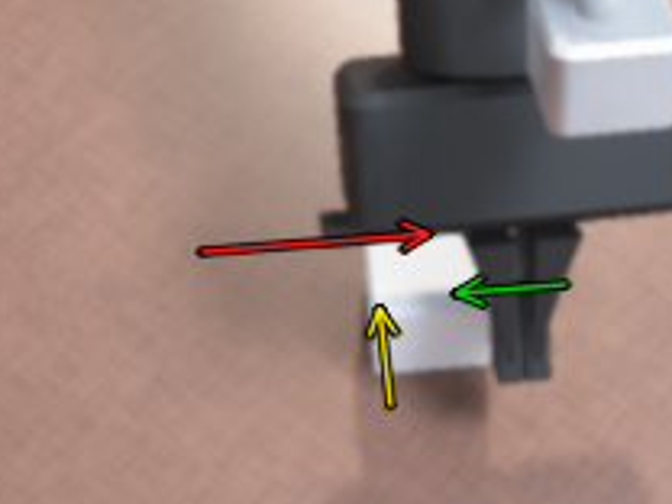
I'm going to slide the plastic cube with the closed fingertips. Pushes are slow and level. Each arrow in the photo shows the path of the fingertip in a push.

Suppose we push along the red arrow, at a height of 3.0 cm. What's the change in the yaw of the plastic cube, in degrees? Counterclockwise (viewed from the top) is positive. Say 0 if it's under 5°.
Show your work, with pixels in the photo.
The push goes from (201, 252) to (428, 234).
In the photo, it goes mostly right.
The center of mass is at (427, 291). Projected to the push's height, it's at (429, 269).
The push's line passes above the center of mass.
Pushing right, above the center of mass, turns it clockwise.
Answer: -41
